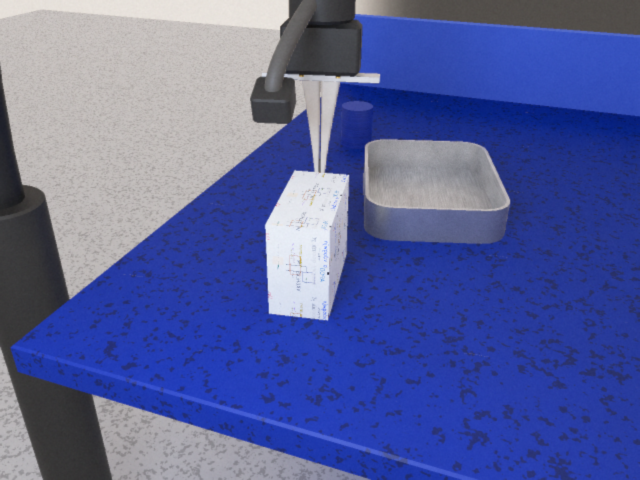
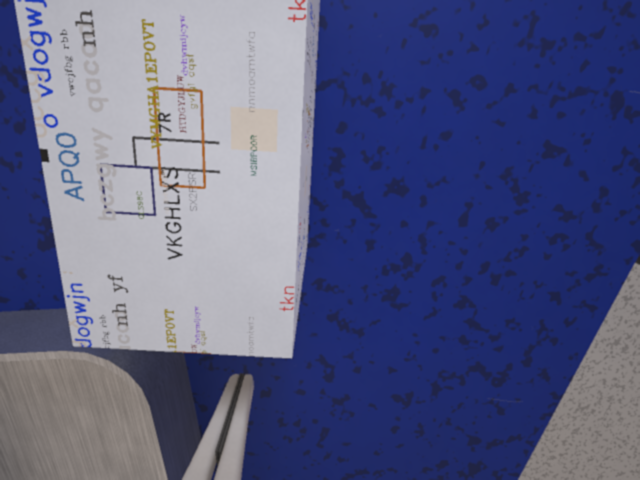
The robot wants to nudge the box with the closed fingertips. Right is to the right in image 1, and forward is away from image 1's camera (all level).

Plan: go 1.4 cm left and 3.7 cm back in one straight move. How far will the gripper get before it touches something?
About 3.1 cm
